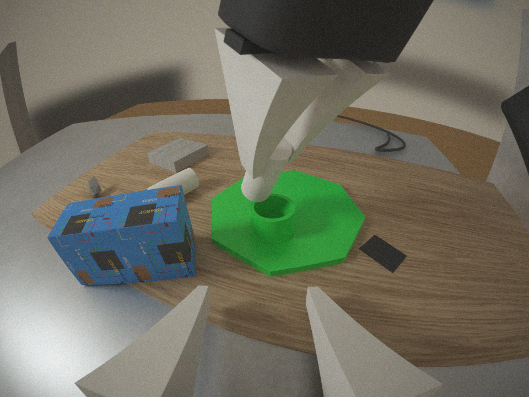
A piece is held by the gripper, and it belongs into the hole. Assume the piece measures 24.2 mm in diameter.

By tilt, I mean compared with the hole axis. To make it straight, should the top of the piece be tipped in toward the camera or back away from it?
It should be tipped 23.1 degrees back away from the camera.
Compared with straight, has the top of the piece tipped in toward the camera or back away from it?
It has tipped 23.1 degrees in toward the camera.
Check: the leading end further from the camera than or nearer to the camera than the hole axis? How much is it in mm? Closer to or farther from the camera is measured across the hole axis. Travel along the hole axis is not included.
16 mm further
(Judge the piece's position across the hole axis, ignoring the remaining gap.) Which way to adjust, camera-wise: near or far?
Near.
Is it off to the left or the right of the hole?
left
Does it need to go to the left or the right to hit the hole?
right
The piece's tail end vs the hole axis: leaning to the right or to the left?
Right
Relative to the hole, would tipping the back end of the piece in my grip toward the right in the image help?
No
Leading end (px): (255, 189)
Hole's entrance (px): (272, 206)
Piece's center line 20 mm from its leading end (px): (262, 174)
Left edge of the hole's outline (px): (253, 206)
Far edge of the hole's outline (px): (271, 195)
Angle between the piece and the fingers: 0.0 degrees
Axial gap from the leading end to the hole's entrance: 6 mm
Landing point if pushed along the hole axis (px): (256, 194)
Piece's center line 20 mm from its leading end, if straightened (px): (255, 167)
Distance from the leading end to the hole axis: 21 mm
